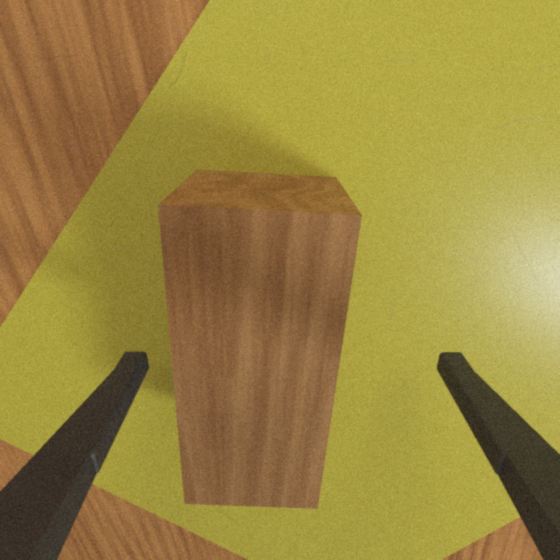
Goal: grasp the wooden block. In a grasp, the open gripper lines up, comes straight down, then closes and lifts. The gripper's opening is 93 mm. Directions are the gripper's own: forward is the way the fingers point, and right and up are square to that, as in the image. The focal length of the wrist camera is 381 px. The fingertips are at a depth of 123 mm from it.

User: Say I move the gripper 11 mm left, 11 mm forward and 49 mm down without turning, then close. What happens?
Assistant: It's held firmly, and lifts cleanly.
